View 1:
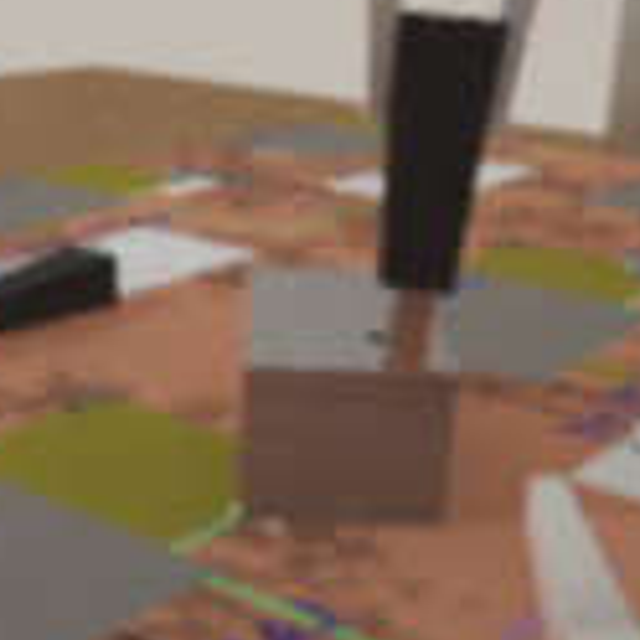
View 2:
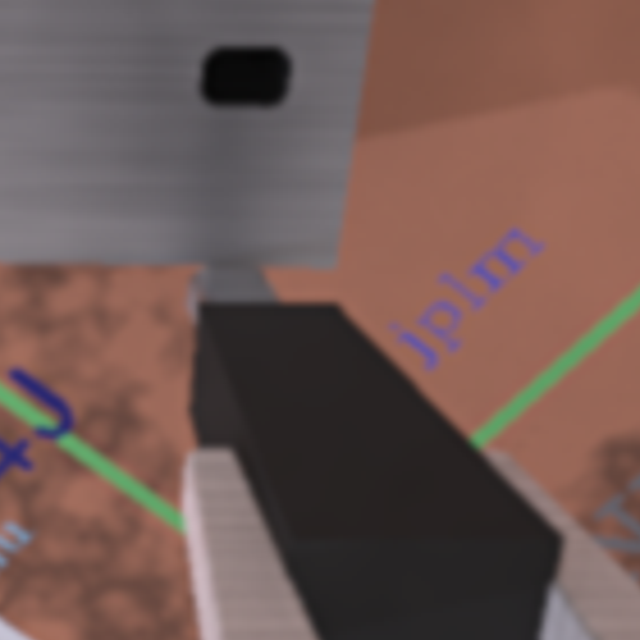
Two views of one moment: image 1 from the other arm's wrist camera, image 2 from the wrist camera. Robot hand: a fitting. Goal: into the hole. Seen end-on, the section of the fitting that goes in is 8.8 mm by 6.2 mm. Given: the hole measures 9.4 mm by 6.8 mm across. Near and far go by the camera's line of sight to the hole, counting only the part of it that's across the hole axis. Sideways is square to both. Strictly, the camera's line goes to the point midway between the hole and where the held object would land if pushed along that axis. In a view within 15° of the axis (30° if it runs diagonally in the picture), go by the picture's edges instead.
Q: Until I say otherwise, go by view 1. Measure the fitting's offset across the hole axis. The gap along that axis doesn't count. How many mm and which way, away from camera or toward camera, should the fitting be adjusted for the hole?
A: 24.1 mm away from the camera.

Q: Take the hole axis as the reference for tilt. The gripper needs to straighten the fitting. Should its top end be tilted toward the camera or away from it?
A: toward

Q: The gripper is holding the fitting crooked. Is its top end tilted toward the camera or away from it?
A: away

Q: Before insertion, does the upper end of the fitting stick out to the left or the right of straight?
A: right

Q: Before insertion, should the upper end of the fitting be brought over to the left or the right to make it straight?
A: left

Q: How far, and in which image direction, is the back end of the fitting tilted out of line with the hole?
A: 3° to the right

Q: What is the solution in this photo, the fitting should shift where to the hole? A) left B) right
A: A

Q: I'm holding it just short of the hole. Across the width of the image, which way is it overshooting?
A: To the right.
